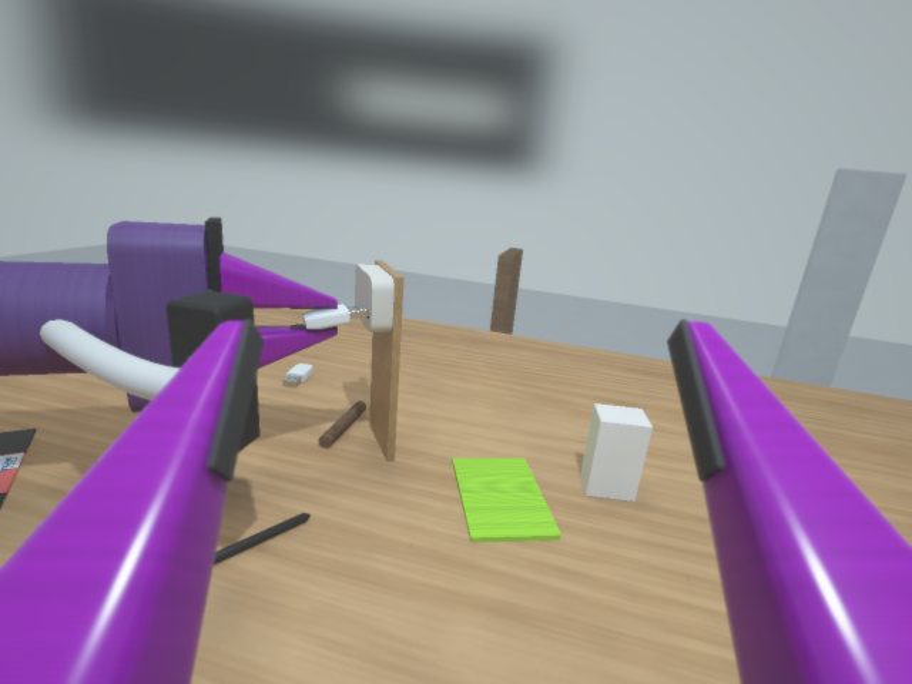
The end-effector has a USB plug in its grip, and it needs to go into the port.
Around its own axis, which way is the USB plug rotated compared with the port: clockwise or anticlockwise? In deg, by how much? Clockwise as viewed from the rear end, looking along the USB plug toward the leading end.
Unclear from this view: probably between 18 degrees clockwise and 17 degrees anticlockwise. A closer look or another angle would help.

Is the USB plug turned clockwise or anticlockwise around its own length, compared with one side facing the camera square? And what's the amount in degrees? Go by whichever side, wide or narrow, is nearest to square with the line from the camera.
Can't tell exactly from this view: probably between 33 degrees clockwise and 1 degree anticlockwise. I'd look again from closer, or from another side.

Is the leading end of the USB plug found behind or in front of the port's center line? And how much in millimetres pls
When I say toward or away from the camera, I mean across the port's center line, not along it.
Can't tell exactly from this view: probably between 14.0 mm in front and 4.0 mm behind. I'd look again from closer, or from another side.

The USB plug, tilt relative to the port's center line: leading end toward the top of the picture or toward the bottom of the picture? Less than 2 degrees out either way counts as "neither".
Up

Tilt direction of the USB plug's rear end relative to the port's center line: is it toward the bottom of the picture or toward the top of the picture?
Down
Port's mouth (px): x=367, y=313
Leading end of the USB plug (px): x=366, y=310
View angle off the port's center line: 78 degrees
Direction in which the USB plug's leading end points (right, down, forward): [0.91, -0.21, 0.36]
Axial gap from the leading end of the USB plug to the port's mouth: 0.7 mm
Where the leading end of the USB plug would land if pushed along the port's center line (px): x=367, y=310
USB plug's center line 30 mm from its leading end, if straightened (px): x=315, y=310
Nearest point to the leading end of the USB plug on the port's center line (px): x=366, y=313
